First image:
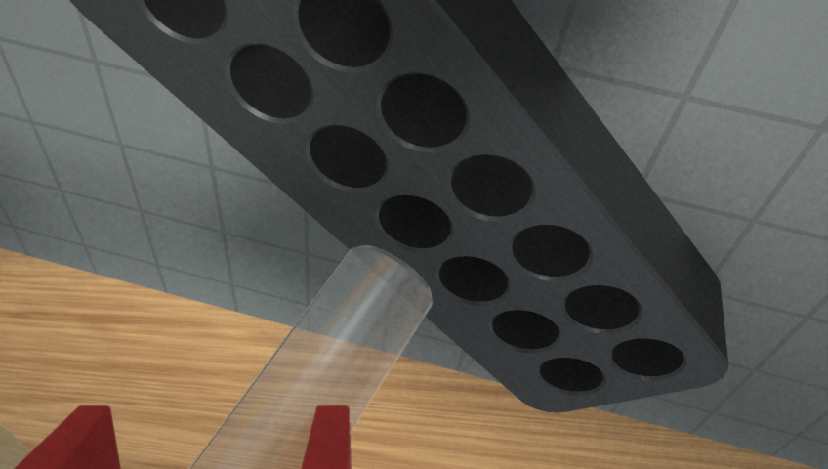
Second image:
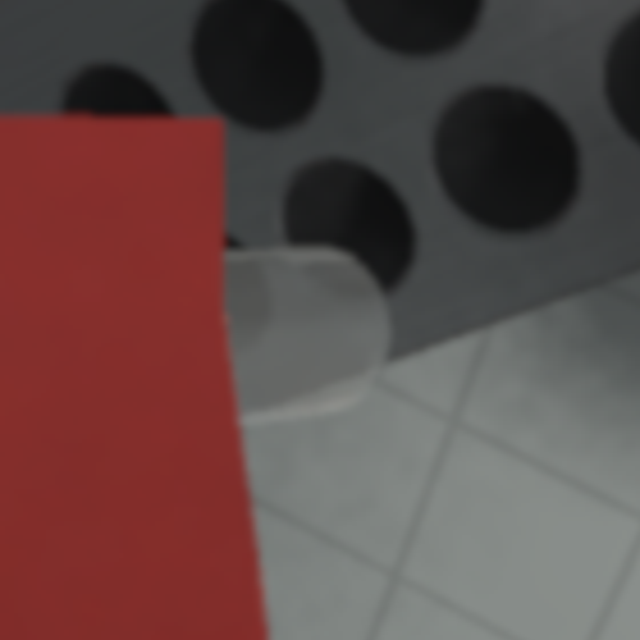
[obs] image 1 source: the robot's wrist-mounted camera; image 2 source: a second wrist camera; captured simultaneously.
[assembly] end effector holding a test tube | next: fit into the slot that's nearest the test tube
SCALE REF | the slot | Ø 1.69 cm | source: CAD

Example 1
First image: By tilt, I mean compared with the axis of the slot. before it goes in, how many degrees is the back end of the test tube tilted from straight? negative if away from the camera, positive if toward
-16°
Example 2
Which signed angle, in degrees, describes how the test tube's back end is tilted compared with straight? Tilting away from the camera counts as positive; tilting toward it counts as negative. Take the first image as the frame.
+16°
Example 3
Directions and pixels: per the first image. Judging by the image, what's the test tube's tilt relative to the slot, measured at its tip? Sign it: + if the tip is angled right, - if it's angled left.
14°
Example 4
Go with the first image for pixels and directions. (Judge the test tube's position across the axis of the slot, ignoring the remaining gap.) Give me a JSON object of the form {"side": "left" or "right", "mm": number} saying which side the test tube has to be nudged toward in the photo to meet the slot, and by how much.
{"side": "left", "mm": 5}
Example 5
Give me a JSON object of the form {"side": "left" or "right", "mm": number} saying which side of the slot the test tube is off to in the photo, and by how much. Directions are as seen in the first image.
{"side": "right", "mm": 5}
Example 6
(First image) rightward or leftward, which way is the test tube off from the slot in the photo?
rightward
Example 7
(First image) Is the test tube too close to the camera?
No.
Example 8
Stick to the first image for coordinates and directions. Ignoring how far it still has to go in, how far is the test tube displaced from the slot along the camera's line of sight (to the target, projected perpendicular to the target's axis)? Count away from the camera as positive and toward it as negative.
+1 mm
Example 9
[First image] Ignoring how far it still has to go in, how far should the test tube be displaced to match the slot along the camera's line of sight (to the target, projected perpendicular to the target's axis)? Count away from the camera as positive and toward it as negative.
-1 mm
